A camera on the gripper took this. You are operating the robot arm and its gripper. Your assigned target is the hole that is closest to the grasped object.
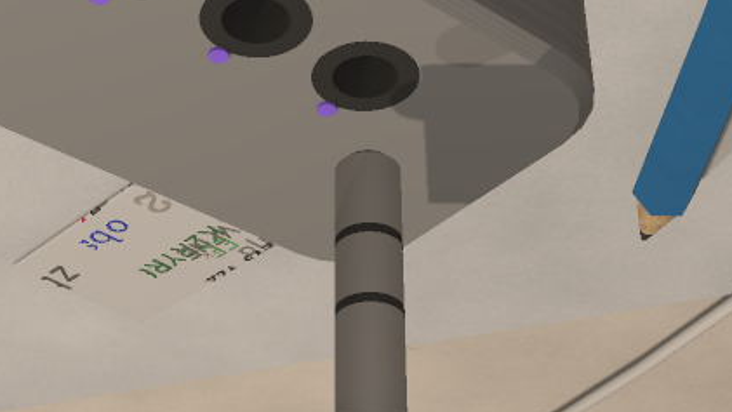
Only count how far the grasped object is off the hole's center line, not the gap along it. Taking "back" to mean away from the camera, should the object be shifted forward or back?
forward
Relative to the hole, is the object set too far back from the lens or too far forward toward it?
Too far back from the lens, 1.8 mm.
